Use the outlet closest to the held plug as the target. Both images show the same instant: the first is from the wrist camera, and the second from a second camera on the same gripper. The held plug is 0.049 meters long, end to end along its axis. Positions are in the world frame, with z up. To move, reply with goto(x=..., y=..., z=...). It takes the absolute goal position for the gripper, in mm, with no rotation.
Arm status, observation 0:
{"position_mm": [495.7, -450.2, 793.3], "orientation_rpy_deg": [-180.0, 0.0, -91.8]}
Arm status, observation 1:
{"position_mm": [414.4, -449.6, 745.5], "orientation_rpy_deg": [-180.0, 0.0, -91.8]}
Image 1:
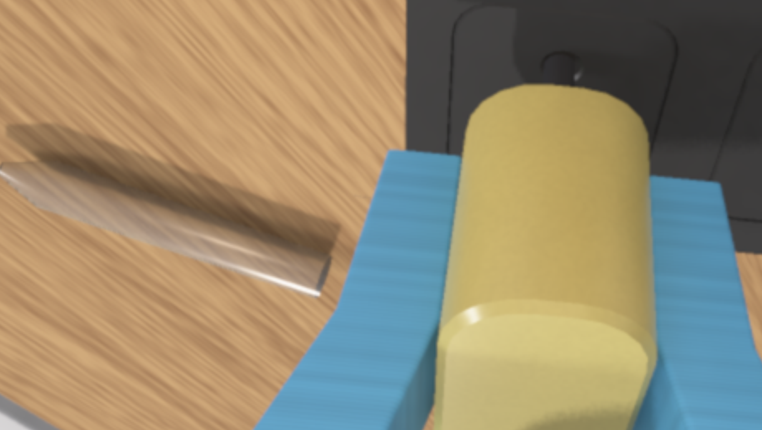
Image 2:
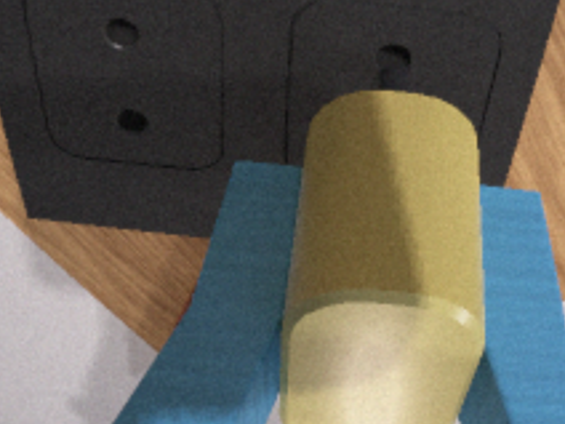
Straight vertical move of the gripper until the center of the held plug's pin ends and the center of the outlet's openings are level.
goto(x=414.4, y=-449.6, z=744.4)

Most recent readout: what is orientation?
[-180.0, 0.0, -91.8]
